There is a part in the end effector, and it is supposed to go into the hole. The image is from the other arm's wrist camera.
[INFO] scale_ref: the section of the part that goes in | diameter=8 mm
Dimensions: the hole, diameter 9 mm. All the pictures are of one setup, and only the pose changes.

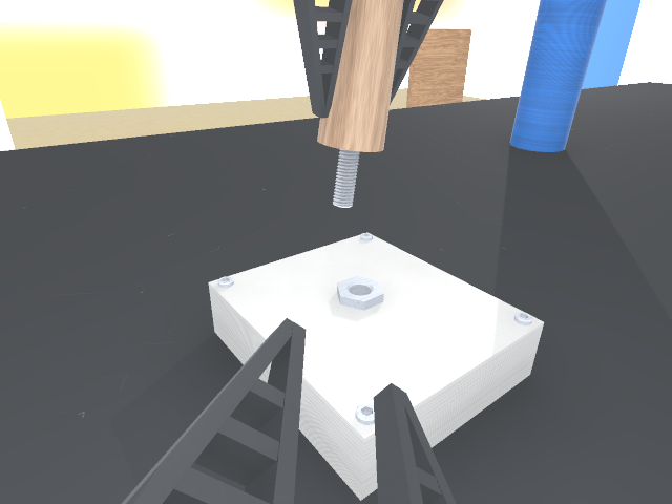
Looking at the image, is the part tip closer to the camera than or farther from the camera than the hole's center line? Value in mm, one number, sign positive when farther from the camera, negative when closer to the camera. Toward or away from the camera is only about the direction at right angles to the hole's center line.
7
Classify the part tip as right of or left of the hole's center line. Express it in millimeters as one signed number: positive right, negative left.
-8
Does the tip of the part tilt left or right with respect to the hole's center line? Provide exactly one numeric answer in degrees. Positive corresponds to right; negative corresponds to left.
-6
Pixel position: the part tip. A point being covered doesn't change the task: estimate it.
[342, 204]
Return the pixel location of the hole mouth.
[360, 288]
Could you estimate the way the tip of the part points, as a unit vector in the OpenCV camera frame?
[-0.13, 0.91, 0.39]
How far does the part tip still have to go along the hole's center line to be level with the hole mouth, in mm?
33 mm

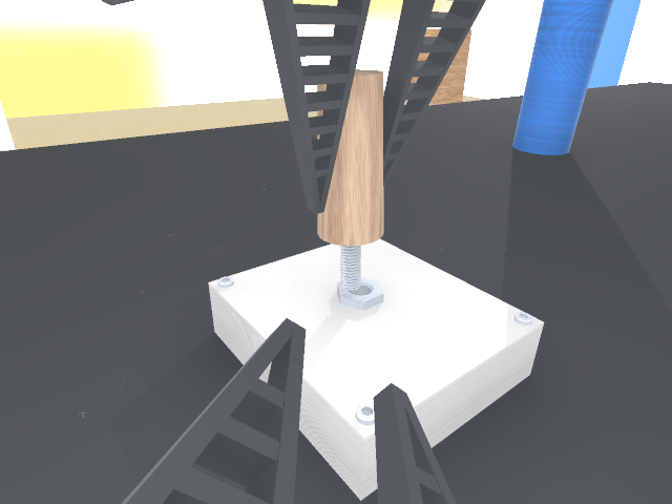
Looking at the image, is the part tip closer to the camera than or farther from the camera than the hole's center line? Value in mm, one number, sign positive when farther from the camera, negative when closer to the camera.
-3
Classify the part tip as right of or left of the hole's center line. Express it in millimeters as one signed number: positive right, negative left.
-4
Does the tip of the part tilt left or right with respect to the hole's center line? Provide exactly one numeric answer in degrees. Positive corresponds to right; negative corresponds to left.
2
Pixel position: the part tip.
[350, 285]
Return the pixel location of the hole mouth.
[360, 288]
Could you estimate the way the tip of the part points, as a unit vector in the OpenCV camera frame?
[0.01, 0.90, 0.44]
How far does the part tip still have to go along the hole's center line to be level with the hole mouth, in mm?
3 mm

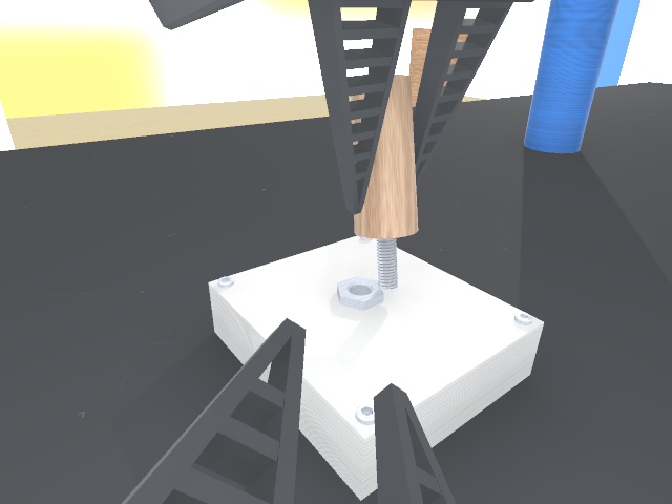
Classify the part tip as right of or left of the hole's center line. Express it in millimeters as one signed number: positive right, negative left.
11
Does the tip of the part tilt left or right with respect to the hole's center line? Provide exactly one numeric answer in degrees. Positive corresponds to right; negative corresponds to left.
6
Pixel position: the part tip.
[388, 287]
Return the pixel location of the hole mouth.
[360, 288]
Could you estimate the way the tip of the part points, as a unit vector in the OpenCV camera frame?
[0.06, 0.96, 0.27]
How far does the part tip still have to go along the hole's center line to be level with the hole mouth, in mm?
1 mm

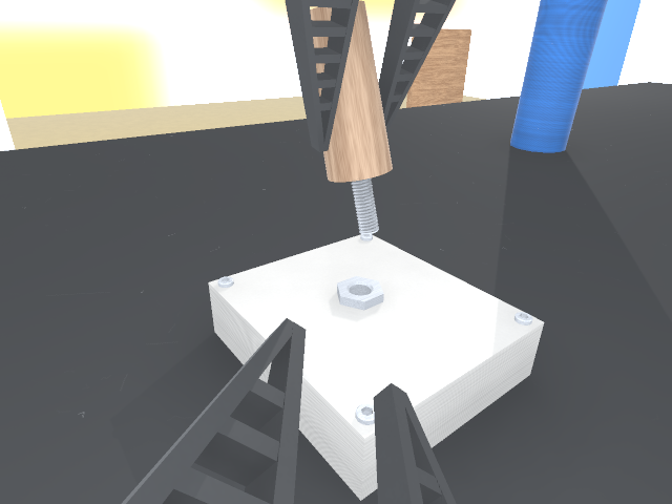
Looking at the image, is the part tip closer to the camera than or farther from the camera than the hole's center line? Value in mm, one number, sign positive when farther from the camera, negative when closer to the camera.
6
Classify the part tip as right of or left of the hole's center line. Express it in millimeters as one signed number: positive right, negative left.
3
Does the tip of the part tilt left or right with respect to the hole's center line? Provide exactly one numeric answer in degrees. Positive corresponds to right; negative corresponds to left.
12
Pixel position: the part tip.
[369, 231]
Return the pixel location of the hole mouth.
[360, 288]
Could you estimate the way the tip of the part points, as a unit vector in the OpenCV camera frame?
[0.17, 0.92, 0.35]
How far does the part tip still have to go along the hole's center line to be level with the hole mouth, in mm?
23 mm

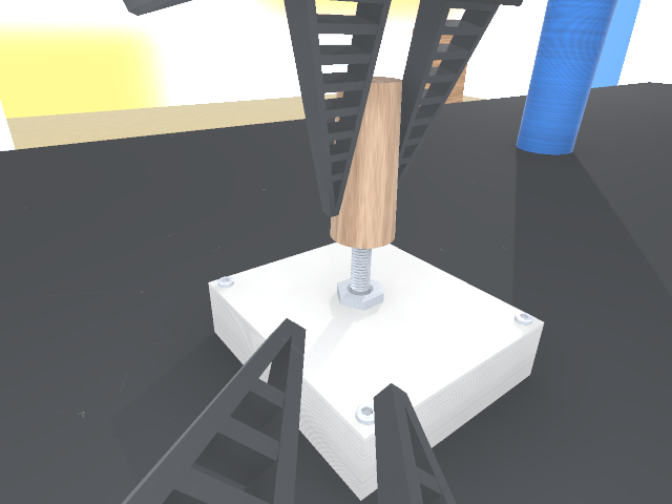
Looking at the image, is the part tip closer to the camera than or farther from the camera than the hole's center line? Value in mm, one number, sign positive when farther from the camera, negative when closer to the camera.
0
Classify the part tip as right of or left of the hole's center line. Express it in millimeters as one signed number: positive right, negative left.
0
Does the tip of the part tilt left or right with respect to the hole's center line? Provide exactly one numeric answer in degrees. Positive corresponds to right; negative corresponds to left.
0
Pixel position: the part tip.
[360, 286]
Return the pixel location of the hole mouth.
[360, 288]
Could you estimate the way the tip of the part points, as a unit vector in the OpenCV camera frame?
[-0.02, 0.89, 0.45]
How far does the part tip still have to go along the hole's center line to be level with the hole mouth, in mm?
1 mm

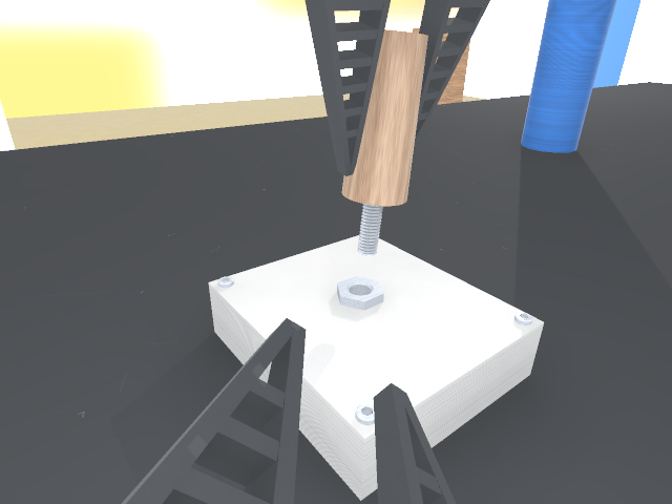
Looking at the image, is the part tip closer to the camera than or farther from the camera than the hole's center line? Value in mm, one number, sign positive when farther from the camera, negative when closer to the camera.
3
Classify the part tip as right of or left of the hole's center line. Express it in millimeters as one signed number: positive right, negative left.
2
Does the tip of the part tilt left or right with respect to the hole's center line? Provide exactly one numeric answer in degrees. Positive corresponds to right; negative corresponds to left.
-4
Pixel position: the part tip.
[367, 252]
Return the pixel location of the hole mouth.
[360, 288]
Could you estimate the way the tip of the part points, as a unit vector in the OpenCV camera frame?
[-0.10, 0.91, 0.40]
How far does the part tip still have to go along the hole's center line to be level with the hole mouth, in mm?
15 mm

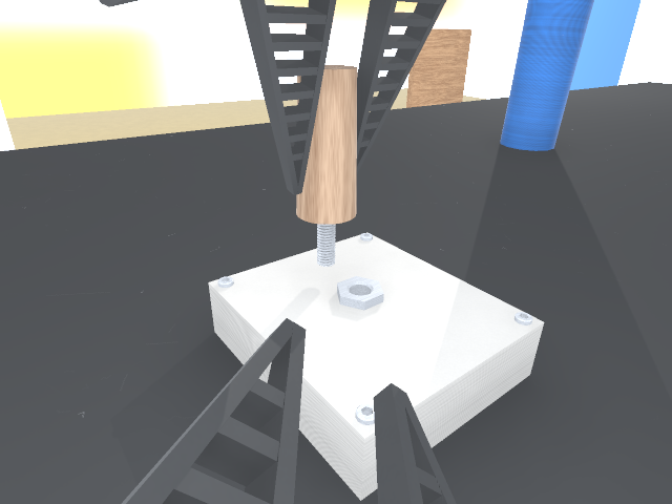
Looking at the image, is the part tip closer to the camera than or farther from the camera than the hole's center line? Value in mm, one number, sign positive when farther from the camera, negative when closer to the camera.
16
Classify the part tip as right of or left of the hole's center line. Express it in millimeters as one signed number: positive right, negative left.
-14
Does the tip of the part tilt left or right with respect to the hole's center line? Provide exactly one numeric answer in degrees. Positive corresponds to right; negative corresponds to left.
0
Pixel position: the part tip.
[326, 262]
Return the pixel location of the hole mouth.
[360, 288]
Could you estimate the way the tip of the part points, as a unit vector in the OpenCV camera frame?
[-0.02, 0.89, 0.45]
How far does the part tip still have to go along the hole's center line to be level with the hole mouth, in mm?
3 mm

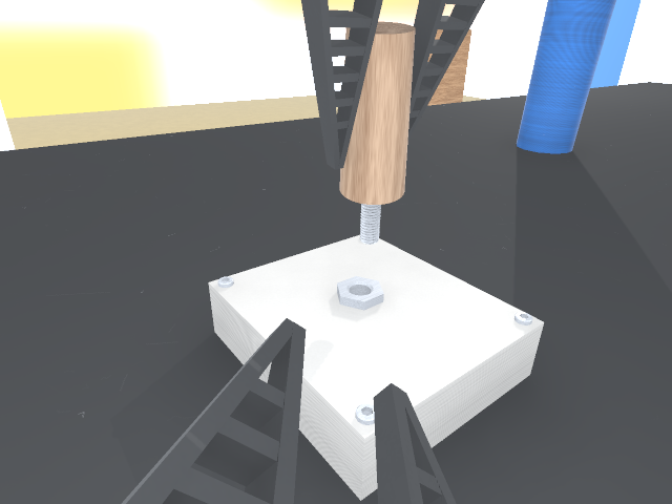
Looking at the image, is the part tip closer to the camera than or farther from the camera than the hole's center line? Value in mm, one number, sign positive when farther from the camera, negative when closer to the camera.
11
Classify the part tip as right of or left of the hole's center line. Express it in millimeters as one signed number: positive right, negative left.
3
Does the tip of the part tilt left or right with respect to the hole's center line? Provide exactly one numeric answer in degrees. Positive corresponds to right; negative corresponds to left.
0
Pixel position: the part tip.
[369, 239]
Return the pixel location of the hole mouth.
[360, 288]
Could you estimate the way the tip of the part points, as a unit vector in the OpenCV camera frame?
[-0.01, 0.81, 0.58]
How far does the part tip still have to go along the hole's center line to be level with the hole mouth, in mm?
17 mm
